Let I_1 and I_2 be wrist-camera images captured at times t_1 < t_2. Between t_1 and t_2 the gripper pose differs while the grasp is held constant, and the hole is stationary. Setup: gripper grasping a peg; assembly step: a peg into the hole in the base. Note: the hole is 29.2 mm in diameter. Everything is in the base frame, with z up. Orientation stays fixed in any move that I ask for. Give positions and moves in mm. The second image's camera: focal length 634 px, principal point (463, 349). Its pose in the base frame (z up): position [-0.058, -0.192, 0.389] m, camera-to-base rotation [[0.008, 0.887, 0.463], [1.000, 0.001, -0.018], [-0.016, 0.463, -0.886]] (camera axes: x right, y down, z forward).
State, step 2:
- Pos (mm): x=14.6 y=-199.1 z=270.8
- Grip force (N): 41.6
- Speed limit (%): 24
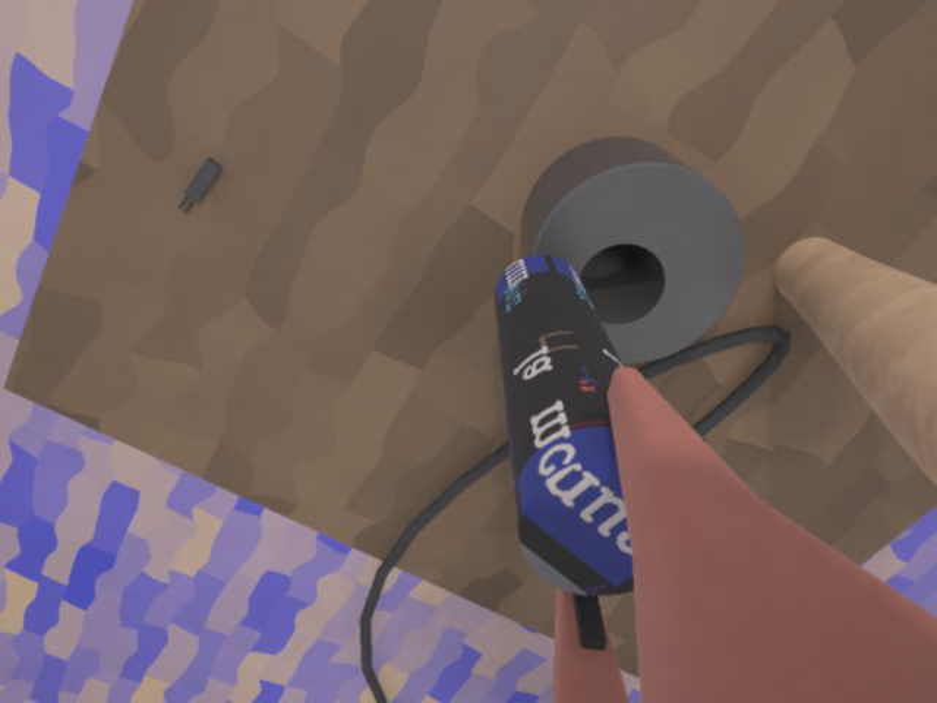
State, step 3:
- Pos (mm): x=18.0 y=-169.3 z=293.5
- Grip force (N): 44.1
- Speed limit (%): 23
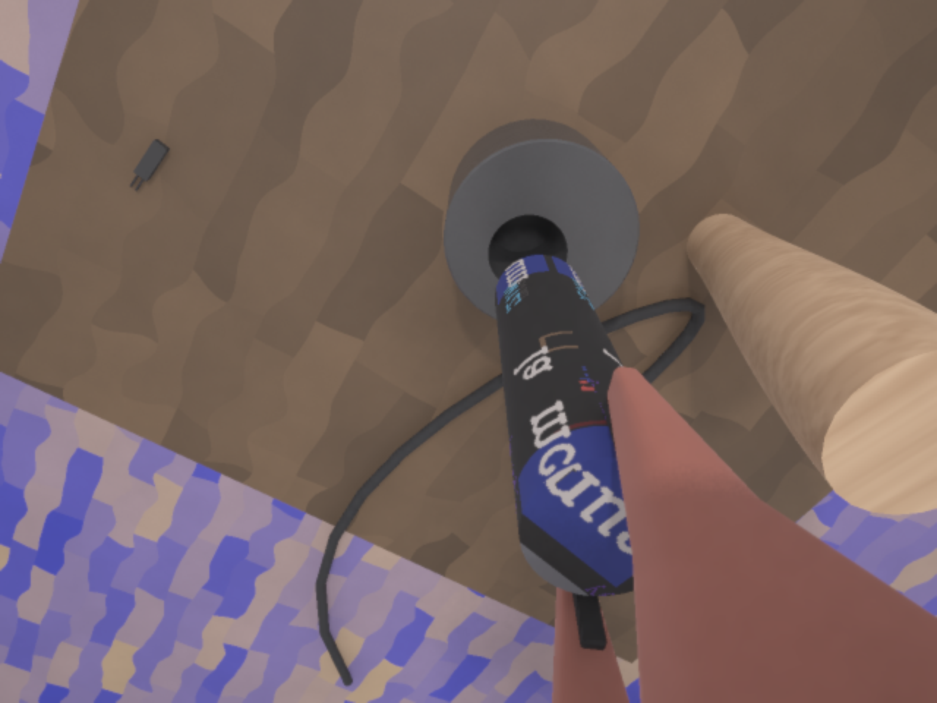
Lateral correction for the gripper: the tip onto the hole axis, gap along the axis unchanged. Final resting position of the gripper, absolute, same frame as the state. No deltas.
x=12.6 y=-170.9 z=293.5
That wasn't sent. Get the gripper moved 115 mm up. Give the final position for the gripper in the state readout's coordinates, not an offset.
x=18.0 y=-169.3 z=408.5
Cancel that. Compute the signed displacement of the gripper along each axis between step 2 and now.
x=3.4 y=29.8 z=22.7
